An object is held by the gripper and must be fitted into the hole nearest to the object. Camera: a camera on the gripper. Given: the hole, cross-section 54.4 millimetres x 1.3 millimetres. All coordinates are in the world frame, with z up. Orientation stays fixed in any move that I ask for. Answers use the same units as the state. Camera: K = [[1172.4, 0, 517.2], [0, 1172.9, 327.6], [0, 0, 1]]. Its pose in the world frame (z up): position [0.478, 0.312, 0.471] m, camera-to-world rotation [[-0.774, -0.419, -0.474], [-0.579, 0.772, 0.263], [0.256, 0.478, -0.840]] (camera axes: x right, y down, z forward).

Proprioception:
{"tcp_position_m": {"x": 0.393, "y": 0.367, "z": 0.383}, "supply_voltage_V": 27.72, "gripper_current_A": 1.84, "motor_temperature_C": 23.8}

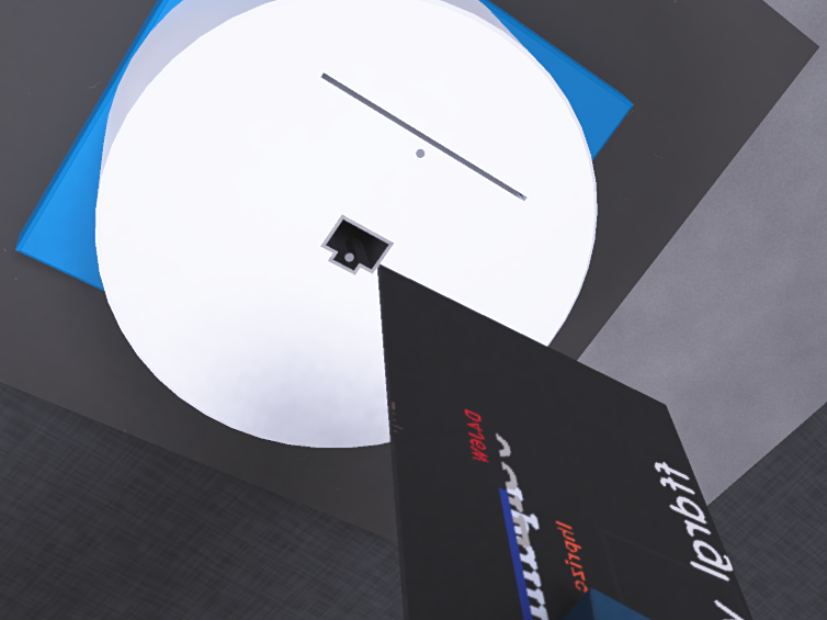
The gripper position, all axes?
{"x": 0.393, "y": 0.367, "z": 0.383}
